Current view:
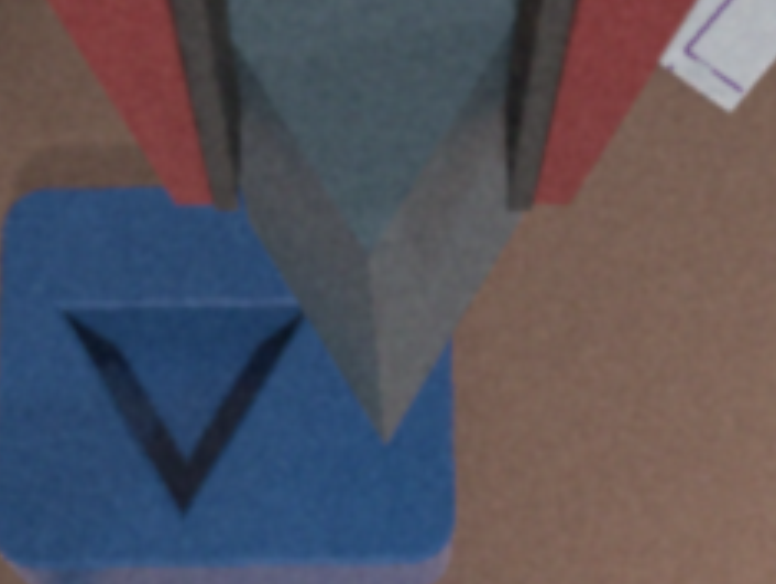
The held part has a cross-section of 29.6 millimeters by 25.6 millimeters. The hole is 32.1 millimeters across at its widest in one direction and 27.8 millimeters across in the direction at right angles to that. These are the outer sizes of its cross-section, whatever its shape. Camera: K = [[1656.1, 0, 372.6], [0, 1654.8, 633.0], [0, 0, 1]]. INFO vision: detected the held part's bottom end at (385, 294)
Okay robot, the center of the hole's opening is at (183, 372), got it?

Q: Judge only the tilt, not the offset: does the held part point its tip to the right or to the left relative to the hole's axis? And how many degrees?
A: Right, 1 degree
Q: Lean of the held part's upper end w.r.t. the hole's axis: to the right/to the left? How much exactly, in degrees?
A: Left, 1 degree
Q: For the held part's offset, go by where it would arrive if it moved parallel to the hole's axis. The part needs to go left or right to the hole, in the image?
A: Left
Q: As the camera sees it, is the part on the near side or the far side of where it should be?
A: the near side
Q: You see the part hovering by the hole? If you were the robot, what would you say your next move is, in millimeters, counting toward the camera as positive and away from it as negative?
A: -7.9 mm
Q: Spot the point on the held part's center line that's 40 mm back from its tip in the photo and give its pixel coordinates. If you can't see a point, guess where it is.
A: (371, 100)
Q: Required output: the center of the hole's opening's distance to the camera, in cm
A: 21.5 cm
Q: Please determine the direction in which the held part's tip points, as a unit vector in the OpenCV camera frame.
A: [0.04, 0.21, 0.98]
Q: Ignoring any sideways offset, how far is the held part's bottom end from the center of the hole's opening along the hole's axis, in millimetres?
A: 32.0 mm
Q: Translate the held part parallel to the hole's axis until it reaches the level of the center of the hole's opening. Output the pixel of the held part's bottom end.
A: (385, 397)
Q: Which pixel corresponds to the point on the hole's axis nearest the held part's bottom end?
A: (147, 264)
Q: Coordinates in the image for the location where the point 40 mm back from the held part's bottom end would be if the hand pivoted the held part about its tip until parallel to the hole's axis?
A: (384, 99)
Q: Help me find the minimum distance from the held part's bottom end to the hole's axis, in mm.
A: 26.0 mm
